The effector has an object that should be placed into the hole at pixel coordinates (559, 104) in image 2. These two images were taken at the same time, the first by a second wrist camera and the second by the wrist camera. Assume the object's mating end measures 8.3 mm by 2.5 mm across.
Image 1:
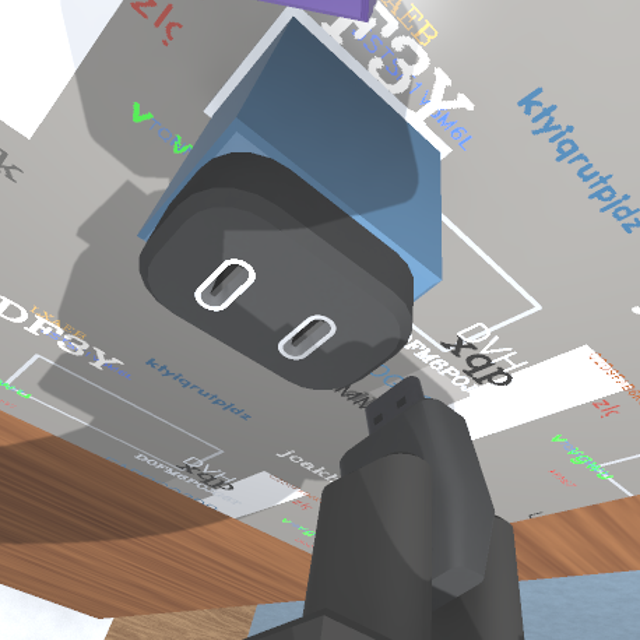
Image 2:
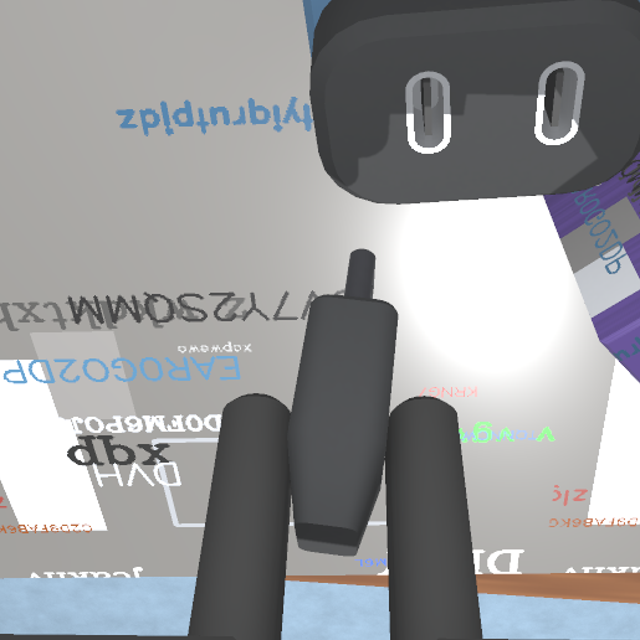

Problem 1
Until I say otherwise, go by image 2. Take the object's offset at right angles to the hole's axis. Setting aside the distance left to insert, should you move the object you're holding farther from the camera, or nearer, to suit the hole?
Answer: Nearer
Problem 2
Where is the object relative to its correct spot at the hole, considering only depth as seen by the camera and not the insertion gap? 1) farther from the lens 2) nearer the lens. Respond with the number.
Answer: 1
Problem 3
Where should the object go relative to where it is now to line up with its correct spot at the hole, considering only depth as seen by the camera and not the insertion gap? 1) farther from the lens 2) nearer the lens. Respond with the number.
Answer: 2
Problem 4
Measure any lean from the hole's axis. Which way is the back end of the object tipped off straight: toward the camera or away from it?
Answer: The back end is tipped away from the camera.
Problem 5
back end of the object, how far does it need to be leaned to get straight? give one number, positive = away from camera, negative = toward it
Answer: -9°
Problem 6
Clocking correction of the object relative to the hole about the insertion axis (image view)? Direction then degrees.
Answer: CCW 7 deg
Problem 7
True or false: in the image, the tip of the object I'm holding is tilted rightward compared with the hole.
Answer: True
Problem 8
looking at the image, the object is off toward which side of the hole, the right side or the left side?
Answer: the left side
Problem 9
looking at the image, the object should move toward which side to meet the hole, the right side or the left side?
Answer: the right side
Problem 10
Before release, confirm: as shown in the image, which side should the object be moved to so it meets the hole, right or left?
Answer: Right
